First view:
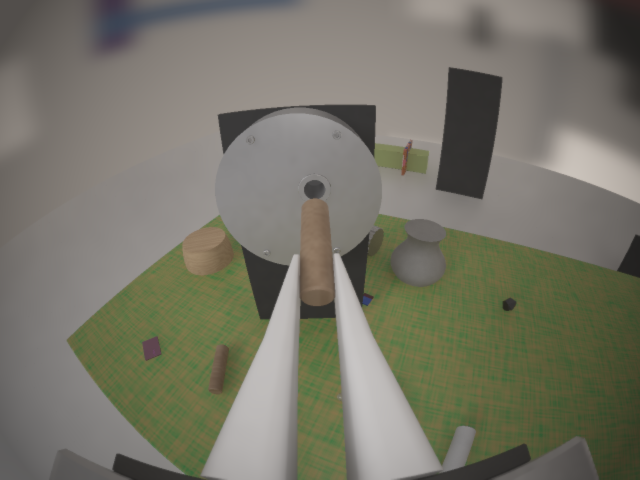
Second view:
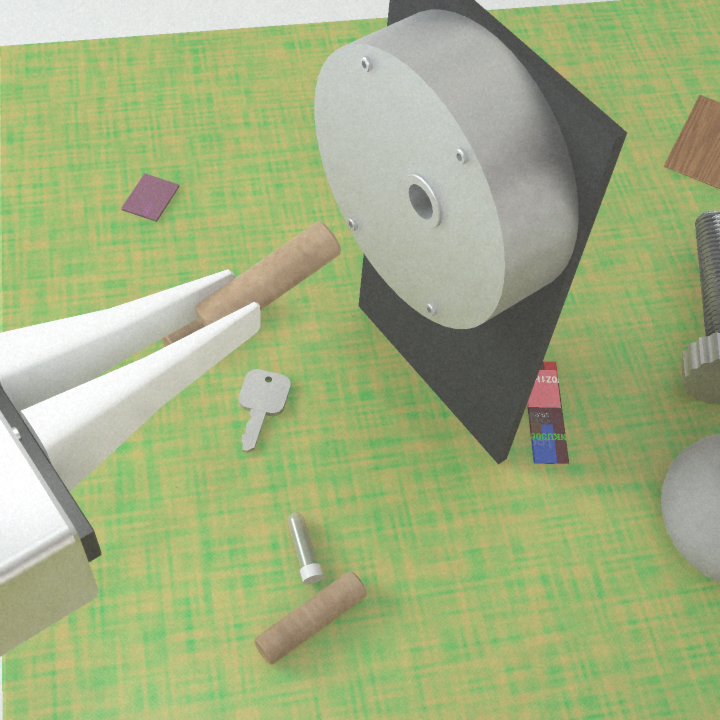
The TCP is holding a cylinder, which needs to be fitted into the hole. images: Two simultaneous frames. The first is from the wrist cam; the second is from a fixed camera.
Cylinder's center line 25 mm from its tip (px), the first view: (315, 240)
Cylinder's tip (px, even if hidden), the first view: (314, 208)
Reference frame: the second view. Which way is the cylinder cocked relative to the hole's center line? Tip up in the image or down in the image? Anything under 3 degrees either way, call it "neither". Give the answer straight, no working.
Up
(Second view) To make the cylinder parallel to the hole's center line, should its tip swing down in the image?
Yes
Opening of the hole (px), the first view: (314, 189)
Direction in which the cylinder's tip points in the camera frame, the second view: [0.80, -0.58, 0.18]
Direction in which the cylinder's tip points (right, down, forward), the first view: [-0.03, -0.72, 0.69]
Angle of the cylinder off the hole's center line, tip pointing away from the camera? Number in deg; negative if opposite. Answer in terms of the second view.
-10
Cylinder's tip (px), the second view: (330, 236)
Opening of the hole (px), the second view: (420, 201)
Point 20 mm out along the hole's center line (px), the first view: (314, 202)
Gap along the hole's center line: 45.1 mm
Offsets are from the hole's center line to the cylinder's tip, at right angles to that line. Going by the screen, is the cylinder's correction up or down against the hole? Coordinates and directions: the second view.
The correction is down on the screen.
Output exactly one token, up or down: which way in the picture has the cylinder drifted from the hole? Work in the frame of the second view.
up
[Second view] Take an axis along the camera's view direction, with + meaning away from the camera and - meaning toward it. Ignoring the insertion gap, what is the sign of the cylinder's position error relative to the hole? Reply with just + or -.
-
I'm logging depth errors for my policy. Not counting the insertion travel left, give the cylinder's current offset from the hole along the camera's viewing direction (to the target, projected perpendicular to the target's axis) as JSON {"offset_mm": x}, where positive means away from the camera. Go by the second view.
{"offset_mm": -7.1}
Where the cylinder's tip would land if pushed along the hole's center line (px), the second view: (423, 188)
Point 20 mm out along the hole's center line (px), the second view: (381, 222)
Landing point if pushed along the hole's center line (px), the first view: (314, 179)
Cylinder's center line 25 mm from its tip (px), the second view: (277, 273)
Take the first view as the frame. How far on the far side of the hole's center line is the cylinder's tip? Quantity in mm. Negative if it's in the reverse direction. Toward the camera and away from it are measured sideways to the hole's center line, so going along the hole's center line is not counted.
-8.3
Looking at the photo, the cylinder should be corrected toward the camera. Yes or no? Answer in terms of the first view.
No
